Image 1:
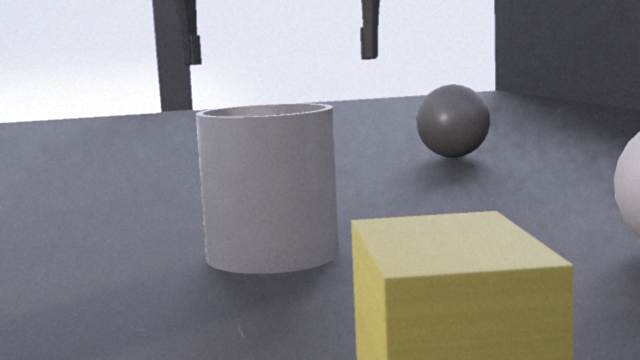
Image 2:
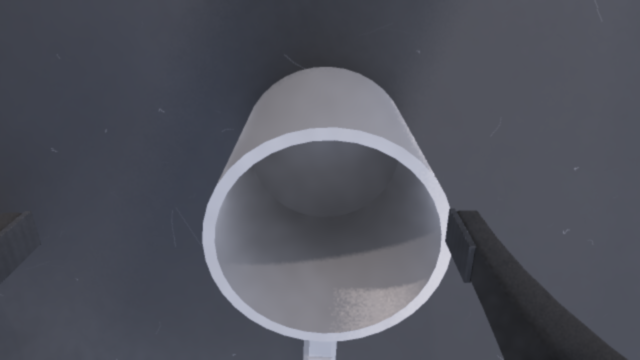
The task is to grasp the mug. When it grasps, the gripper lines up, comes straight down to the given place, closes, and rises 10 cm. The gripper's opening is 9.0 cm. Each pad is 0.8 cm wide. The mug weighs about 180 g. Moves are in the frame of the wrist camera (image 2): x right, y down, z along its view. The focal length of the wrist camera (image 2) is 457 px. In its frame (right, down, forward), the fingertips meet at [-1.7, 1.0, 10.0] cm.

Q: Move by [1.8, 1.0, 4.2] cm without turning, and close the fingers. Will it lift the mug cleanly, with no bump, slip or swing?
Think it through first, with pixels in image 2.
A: Open fingertips: [177, 244] and [465, 243]
Their height above the table: 7.1 cm
Way in: clear.
The fingers overlap it by 0.8 cm from their tips.
Width at the pads: 7.2 cm
Once gripped, the pads press on it head-on.
Weight: about 180 g
Center of mass: [325, 195], 0.2 cm horizontally from the middle of where it's gripped
The pads can hold that.
Answer: Yes.
